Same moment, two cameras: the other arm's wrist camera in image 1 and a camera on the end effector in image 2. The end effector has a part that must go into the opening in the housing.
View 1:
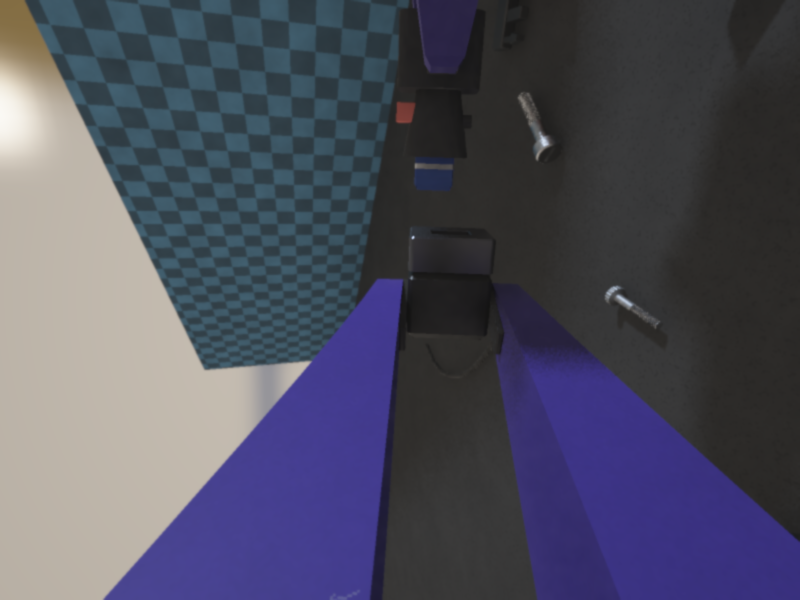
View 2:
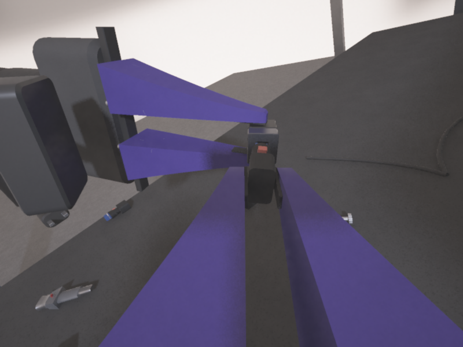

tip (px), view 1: (433, 189)
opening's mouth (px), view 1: (450, 232)
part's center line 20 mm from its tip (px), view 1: (437, 100)
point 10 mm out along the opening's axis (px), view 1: (452, 192)
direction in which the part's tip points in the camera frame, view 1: [-0.03, 0.94, 0.33]
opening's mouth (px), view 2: (262, 149)
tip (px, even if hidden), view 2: (260, 149)
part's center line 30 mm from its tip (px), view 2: (260, 178)
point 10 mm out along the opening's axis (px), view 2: (263, 157)
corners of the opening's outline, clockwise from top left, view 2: (256, 141), (269, 142), (267, 156), (256, 156)
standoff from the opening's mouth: 11 mm
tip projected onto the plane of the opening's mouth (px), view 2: (259, 141)
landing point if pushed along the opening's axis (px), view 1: (431, 232)

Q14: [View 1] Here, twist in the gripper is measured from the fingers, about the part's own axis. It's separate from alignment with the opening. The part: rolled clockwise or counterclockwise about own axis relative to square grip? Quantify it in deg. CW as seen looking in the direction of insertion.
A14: clockwise, 3 deg

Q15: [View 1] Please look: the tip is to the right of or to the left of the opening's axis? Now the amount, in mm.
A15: left, 5 mm

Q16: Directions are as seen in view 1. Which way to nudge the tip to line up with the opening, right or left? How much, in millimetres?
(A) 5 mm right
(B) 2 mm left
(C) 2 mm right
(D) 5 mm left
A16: A

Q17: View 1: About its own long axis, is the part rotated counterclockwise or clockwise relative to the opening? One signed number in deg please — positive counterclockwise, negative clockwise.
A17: -3

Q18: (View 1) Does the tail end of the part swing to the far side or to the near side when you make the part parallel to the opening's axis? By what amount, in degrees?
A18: far side, 2 deg

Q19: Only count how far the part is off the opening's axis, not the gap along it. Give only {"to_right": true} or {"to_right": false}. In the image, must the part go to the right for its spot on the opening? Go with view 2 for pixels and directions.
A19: {"to_right": true}

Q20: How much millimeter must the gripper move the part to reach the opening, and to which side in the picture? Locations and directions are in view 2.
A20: 1 mm to the right
